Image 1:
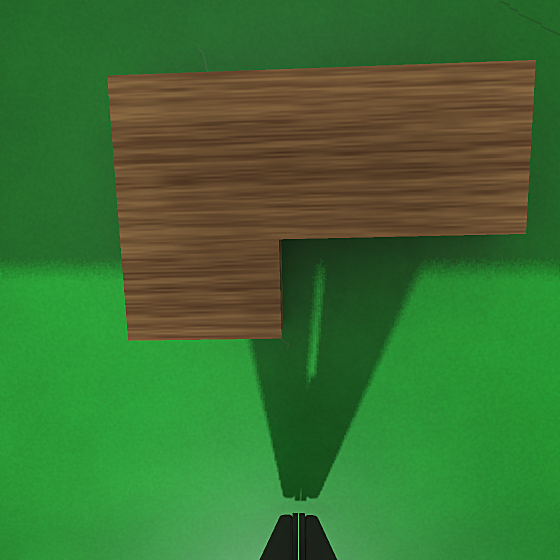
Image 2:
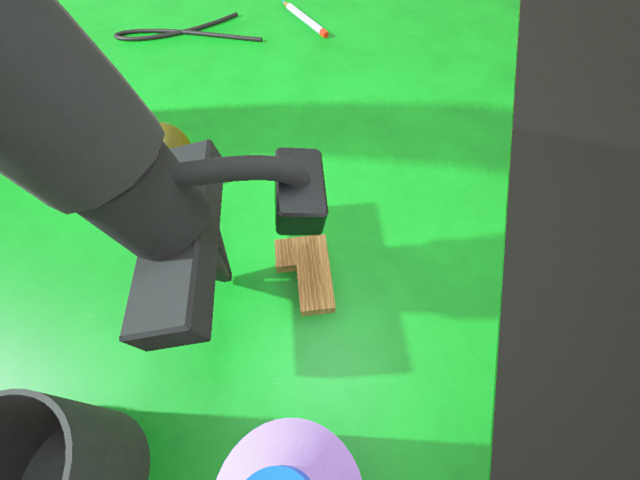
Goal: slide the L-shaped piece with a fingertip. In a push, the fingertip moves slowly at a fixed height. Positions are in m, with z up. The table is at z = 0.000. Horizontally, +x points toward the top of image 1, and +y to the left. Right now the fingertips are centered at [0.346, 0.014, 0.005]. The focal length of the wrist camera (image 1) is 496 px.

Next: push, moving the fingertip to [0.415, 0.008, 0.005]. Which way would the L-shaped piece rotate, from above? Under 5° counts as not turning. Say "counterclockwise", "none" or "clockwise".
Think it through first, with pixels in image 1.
The push goes from [298, 525] to [330, 185].
In image 1, it goes mostly up.
The center of mass is at [294, 184].
The push's line passes right of the center of mass.
Pushing up, right of the center of mass, turns it counterclockwise.
Answer: counterclockwise

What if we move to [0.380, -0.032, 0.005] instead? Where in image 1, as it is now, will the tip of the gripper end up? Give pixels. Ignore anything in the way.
[533, 369]

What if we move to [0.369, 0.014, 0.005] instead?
[299, 419]

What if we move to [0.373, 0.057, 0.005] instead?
[85, 399]
